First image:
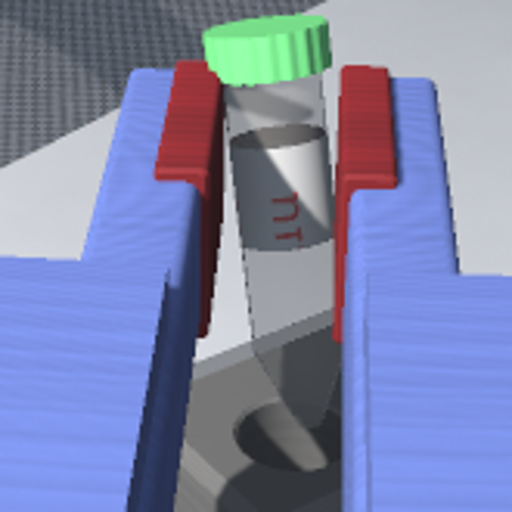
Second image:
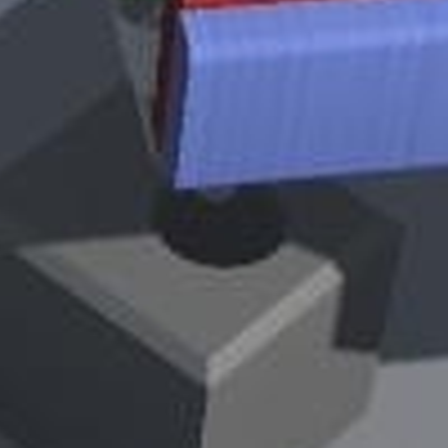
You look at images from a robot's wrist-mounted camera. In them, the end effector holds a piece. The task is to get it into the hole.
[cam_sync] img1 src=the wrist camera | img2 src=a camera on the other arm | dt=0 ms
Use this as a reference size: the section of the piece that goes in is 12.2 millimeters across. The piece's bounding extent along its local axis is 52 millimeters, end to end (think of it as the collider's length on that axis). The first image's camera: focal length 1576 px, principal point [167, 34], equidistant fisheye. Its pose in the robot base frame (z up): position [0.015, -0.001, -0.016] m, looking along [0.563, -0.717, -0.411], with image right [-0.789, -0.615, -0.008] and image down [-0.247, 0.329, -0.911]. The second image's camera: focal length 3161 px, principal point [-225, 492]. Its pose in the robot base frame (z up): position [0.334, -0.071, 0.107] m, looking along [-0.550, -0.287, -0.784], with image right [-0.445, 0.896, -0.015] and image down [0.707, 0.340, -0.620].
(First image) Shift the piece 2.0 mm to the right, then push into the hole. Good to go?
No. That move goes the wrong way. Tilt the piece's rear end 8° to the right and 15° toward the viewer, pivoting on its bottom. Move the piece 2.0 mm to the left. Then slide it straight in.
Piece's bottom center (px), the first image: [309, 423]
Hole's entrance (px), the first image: [294, 432]
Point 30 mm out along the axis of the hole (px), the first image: [302, 237]
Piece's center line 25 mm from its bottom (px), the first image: [289, 241]
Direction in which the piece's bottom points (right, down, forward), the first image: [0.12, 0.98, 0.15]
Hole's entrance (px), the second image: [220, 214]
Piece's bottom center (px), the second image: [219, 190]
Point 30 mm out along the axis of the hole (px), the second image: [248, 11]
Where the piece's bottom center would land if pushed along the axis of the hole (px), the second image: [218, 201]
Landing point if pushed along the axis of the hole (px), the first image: [309, 433]

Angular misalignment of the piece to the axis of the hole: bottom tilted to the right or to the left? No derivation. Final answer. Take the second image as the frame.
Right

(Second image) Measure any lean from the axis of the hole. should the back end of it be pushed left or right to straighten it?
right
